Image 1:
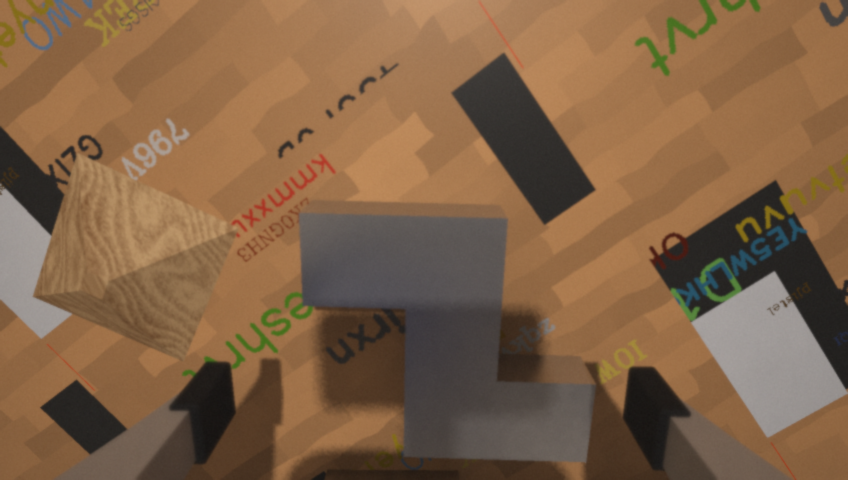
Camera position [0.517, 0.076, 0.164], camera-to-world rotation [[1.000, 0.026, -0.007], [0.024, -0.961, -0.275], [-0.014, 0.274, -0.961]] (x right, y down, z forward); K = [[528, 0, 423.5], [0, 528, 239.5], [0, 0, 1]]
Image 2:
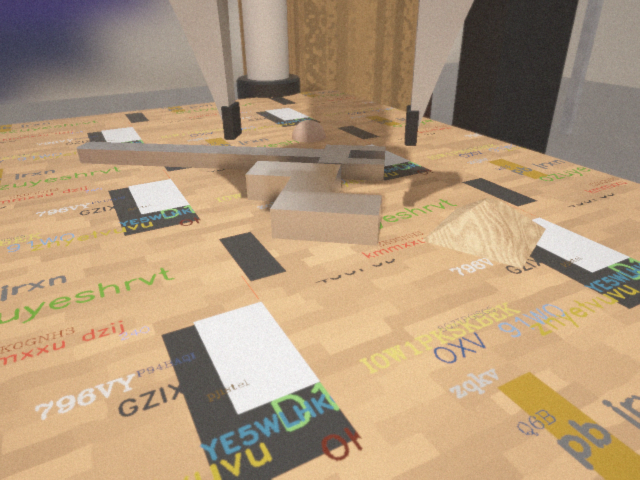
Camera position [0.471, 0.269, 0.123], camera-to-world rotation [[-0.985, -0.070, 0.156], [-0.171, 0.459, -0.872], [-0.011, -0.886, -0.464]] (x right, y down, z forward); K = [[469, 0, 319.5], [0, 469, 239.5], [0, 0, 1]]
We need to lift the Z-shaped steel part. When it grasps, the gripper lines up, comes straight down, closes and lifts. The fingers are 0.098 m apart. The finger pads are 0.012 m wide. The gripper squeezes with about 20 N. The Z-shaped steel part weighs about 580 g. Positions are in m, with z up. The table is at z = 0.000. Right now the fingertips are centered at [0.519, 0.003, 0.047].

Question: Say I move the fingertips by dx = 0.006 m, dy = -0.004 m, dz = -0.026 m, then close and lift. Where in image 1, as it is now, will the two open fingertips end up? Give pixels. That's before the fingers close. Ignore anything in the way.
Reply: [287, 351] and [613, 355]

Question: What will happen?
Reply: The fingers miss it, and close on air.
